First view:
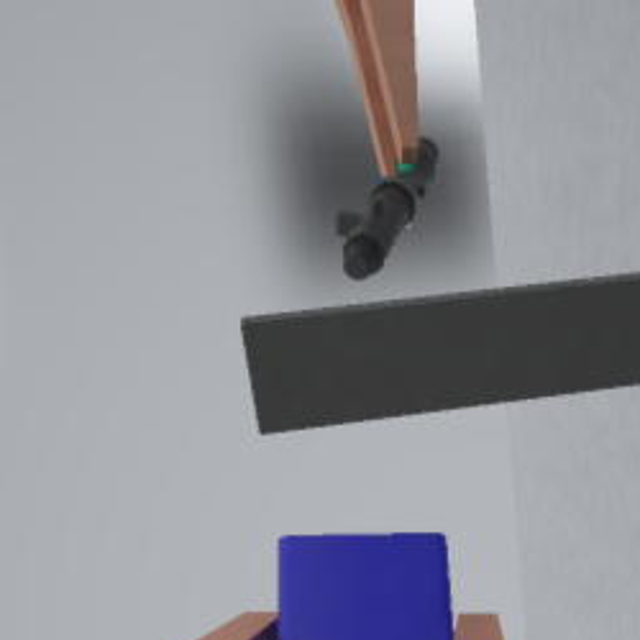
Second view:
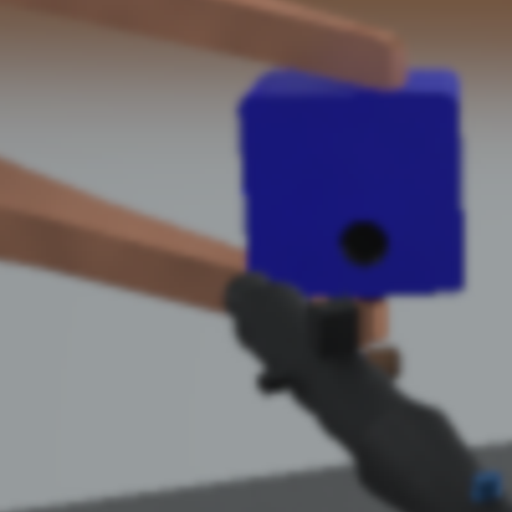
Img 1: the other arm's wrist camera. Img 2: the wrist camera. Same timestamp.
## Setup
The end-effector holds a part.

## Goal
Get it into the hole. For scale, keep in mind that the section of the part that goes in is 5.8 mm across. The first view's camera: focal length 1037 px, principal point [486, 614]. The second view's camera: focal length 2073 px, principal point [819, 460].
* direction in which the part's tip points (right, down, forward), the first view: [-0.11, 0.61, -0.78]

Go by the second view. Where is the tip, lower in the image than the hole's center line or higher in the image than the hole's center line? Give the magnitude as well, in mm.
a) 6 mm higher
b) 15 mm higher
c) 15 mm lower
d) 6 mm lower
a

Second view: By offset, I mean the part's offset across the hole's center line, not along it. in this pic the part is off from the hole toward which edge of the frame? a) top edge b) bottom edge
a
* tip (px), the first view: [356, 267]
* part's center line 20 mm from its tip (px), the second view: [326, 373]
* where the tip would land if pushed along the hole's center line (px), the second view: [287, 204]
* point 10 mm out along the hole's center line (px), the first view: [396, 524]
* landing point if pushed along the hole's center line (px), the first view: [368, 550]

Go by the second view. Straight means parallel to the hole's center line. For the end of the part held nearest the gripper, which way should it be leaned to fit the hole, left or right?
left

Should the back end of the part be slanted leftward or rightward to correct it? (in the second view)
It should be slanted leftward.
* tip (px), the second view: [245, 293]
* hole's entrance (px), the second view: [364, 243]

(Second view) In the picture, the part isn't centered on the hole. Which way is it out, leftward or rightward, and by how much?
Leftward, 9 mm

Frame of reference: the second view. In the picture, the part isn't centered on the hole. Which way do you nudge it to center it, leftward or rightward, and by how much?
Rightward, 9 mm
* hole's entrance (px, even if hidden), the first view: [398, 574]
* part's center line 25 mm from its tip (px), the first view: [381, 224]
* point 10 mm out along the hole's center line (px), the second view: [360, 257]

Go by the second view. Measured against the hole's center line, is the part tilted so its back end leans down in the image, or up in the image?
down

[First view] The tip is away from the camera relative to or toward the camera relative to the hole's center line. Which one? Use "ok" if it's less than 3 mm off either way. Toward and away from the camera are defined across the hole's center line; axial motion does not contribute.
toward
